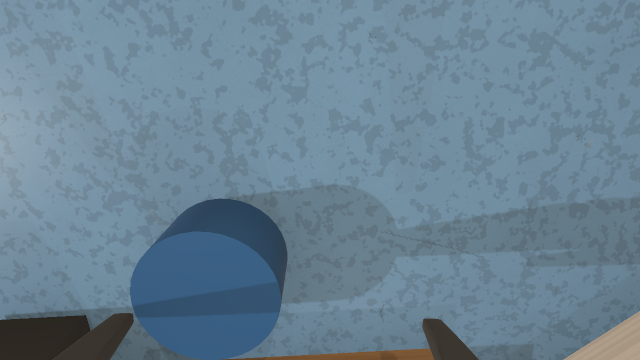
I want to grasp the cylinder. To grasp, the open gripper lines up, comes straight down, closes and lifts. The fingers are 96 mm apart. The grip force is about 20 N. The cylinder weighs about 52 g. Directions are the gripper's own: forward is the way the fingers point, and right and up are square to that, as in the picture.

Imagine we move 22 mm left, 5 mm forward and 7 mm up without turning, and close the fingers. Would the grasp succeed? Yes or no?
Yes

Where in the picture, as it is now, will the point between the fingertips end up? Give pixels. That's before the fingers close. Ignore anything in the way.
[214, 291]

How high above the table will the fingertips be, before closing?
27 mm
